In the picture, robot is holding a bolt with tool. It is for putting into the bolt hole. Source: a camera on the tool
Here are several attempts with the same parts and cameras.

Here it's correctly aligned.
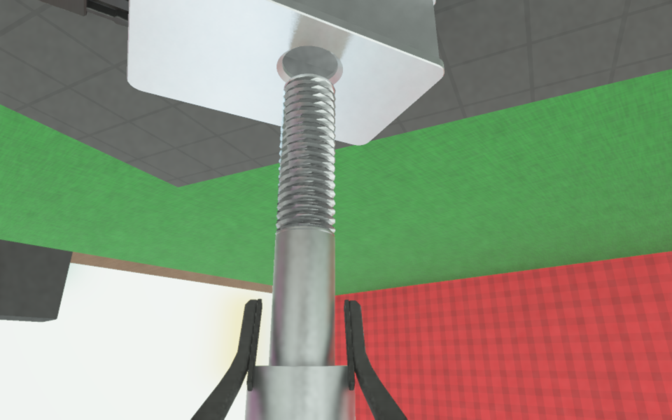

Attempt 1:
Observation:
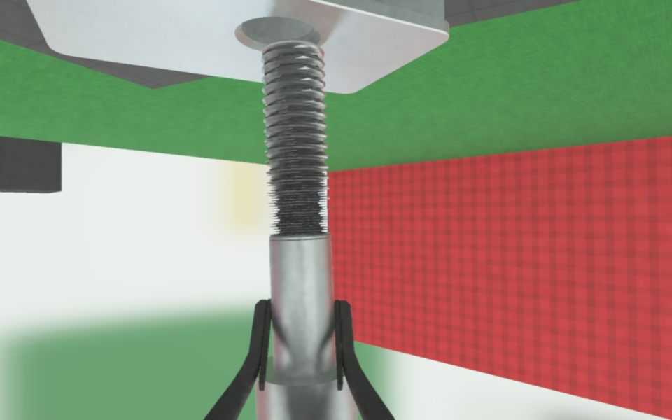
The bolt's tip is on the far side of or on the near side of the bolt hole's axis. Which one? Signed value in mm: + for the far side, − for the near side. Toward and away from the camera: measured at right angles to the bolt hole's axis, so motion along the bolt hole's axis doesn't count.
+4
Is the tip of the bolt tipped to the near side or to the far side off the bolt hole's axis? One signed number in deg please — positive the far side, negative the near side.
+0.2
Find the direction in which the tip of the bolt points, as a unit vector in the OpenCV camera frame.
[-0.04, -1.00, 0.01]
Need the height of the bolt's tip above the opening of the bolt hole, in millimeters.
3

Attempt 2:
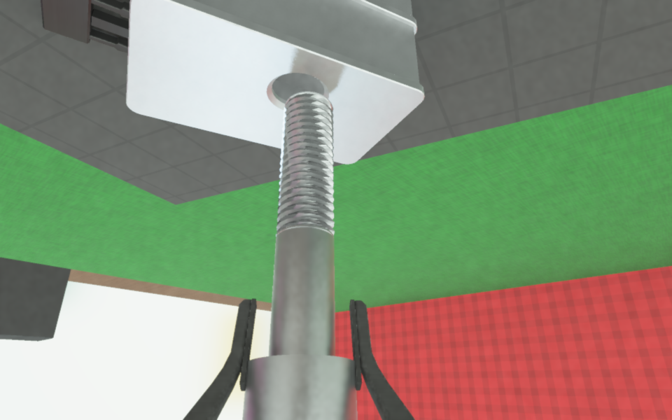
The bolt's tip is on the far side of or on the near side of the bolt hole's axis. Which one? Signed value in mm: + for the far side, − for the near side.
-1
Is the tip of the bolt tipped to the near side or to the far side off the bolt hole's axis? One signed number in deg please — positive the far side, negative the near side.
+5.9
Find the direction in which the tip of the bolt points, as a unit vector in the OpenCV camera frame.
[-0.01, -0.88, 0.48]
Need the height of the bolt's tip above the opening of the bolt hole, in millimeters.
7

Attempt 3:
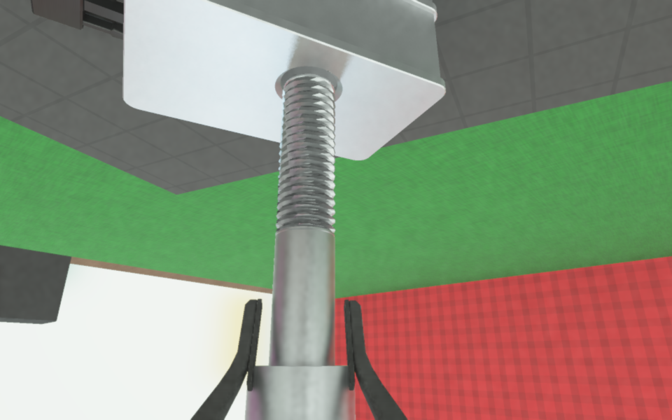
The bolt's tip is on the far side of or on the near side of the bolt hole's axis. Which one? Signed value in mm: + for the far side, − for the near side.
0
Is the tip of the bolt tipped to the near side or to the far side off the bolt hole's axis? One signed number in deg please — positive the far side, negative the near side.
0.0
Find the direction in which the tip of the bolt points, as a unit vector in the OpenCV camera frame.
[0.00, -0.94, 0.35]
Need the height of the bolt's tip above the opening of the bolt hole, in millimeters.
0

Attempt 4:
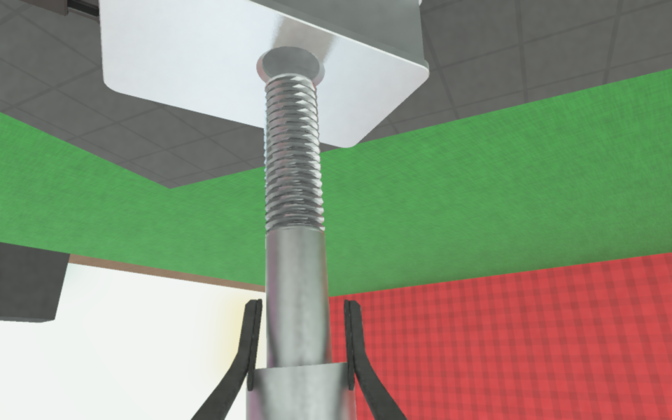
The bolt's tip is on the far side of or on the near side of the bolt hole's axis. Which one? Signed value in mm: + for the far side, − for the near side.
+3
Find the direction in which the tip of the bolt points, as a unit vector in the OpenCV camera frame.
[-0.07, -0.94, 0.34]
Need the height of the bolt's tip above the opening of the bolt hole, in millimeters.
6
